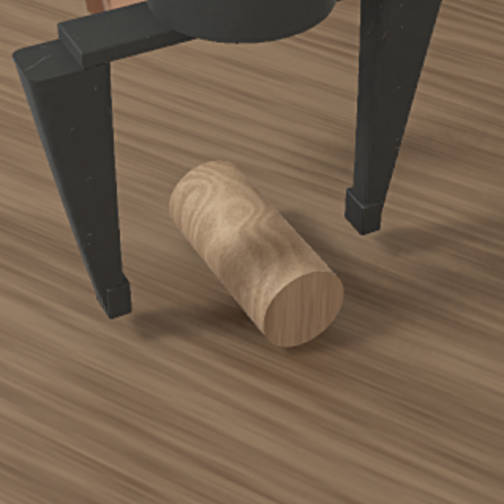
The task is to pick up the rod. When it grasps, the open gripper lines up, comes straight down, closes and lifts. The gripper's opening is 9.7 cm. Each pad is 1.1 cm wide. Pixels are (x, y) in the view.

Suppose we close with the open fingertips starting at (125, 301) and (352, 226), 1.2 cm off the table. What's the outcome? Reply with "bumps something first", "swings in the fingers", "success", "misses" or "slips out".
success
